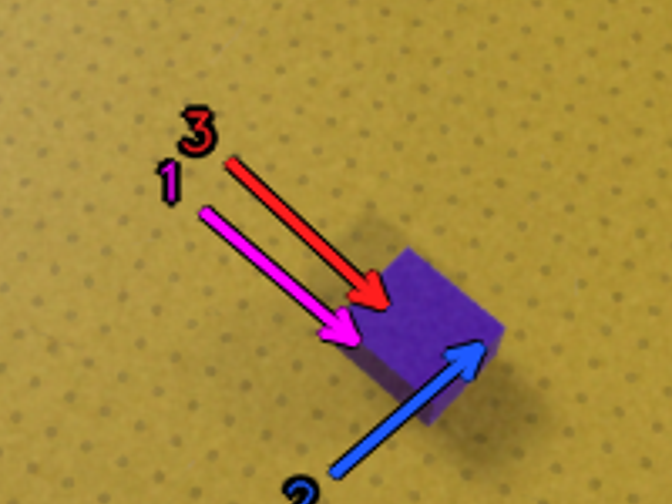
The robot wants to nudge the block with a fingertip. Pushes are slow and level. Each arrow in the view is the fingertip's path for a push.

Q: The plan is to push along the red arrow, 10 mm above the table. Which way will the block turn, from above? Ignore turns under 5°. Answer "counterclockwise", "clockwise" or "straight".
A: straight
